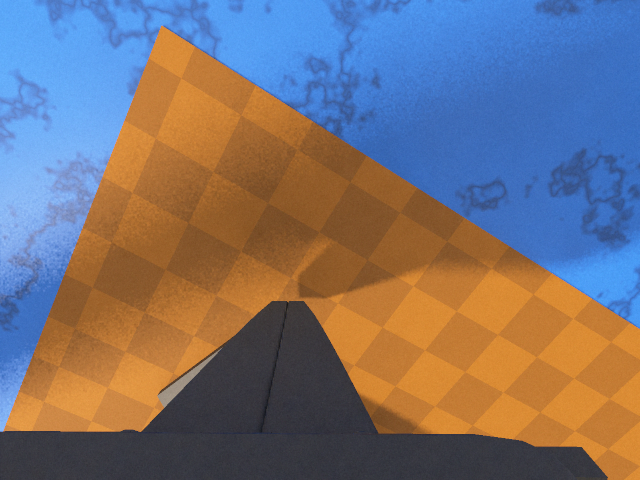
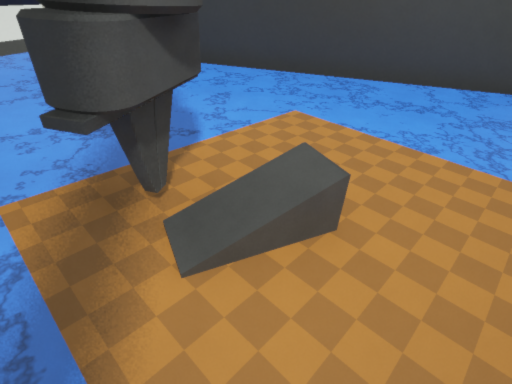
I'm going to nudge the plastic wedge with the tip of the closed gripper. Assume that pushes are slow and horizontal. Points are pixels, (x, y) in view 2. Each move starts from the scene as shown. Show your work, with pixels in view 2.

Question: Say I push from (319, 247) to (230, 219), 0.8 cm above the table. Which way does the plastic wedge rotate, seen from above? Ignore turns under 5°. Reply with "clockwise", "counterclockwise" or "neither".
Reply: Center of mass: (272, 204)
Looking along the push, its line passes 1.7 cm left of the center of mass.
Pushing on the left turns it clockwise.
Answer: clockwise

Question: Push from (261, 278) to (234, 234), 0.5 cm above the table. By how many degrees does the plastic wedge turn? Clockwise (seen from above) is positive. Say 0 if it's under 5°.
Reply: Center of mass: (272, 204)
Looking along the push, its line passes 2.8 cm left of the center of mass.
Pushing on the left turns it clockwise.
Answer: 25

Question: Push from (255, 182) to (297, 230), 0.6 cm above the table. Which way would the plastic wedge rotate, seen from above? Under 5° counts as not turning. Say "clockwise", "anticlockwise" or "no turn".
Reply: Center of mass: (272, 204)
Looking along the push, its line passes 0.8 cm left of the center of mass.
Pushing on the left turns it clockwise.
Answer: clockwise

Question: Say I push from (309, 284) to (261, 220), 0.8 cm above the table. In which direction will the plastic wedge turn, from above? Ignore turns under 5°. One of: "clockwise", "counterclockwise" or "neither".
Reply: Center of mass: (272, 204)
Looking along the push, its line passes 0.9 cm left of the center of mass.
Pushing on the left turns it clockwise.
Answer: clockwise

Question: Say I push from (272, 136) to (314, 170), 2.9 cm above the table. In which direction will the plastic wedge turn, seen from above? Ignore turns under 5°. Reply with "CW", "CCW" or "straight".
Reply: Center of mass: (272, 204)
Looking along the push, its line passes 3.2 cm left of the center of mass.
Pushing on the left turns it clockwise.
Answer: CW
